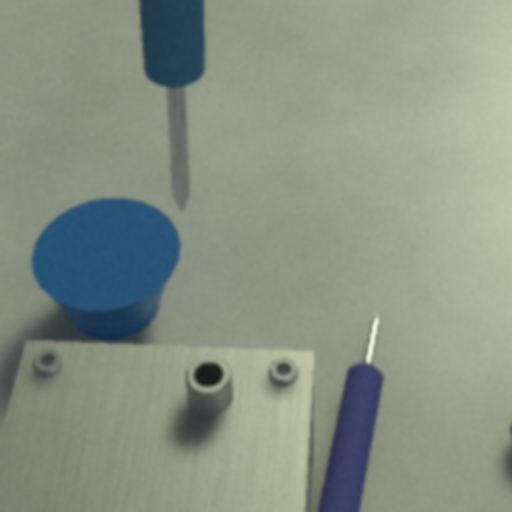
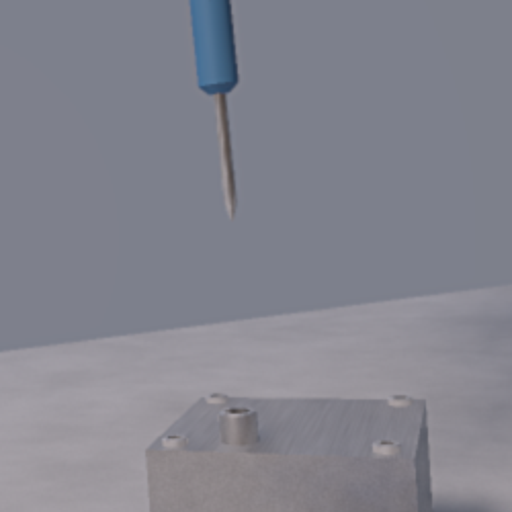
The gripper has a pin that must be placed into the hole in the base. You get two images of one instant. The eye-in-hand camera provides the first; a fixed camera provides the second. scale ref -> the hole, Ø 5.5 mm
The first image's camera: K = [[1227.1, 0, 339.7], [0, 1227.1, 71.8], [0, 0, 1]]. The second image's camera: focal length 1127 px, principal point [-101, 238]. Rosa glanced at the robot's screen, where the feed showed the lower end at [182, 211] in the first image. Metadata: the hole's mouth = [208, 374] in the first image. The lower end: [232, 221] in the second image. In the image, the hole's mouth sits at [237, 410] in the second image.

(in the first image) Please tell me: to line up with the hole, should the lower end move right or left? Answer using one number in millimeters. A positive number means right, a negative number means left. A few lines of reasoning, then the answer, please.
Lower end at [182, 211], hole at [208, 374]
Gap along the axis ≈ 43.1 mm
Pushed straight in, it lands at [198, 372]
Its miss has a component of 10.3 px left
Scale that way ≈ 5.55 px/mm
Offset = 10.3 / 5.55 = 1.9 mm
So: 1.9
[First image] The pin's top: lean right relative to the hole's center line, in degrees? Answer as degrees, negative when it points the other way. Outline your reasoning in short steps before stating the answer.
Lower end at [182, 211]
30 mm back along its center line: [175, 70]
If it were straight, that would be at [168, 69]
The difference has a component of 6.6 px right
At about 7.07 px/mm, that's 6.6 / 7.07 = 0.9 mm
Its top leans asin(0.9 / 30) = 2° that way, so its lower end points left
So: 2
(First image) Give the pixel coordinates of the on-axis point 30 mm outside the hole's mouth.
[199, 267]
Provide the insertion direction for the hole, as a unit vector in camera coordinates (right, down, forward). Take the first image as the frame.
[-0.02, 0.75, 0.66]
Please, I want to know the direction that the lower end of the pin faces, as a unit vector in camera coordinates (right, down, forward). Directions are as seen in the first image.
[-0.05, 0.75, 0.66]
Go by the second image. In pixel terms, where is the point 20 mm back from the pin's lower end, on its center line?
[223, 132]
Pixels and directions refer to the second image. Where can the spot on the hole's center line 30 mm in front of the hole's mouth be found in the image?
[228, 279]
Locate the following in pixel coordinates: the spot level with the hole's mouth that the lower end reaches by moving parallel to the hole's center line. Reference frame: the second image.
[245, 411]
